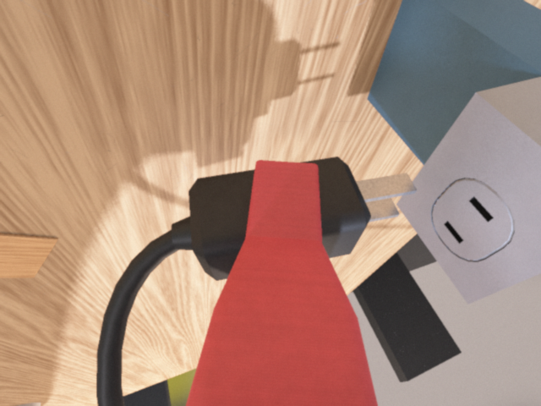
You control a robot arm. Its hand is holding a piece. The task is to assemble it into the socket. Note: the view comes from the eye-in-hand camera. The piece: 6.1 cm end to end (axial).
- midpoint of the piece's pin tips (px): (403, 195)
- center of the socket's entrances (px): (466, 221)
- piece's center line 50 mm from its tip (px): (237, 225)
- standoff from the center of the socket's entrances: 10.5 mm
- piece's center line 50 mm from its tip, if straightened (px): (242, 246)
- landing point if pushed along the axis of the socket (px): (431, 186)
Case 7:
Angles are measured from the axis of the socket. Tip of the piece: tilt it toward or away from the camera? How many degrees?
Away, 4°
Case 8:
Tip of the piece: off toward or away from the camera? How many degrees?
Toward, 4°
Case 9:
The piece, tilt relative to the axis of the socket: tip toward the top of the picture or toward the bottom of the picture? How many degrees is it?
down, 8 degrees
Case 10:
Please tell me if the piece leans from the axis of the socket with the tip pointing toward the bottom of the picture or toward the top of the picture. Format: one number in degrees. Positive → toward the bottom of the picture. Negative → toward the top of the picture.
8
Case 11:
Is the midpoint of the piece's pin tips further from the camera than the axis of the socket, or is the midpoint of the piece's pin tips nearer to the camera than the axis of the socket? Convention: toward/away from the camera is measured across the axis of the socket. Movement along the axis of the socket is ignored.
further
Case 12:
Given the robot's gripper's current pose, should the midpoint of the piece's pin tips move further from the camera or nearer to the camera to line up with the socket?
nearer
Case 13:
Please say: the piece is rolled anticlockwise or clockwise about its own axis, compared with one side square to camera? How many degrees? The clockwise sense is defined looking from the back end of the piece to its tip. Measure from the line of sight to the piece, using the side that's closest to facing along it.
anticlockwise, 29 degrees
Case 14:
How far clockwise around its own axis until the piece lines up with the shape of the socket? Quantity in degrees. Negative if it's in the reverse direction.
0
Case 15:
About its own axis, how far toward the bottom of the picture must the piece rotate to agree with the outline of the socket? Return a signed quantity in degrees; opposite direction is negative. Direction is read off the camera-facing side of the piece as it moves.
0
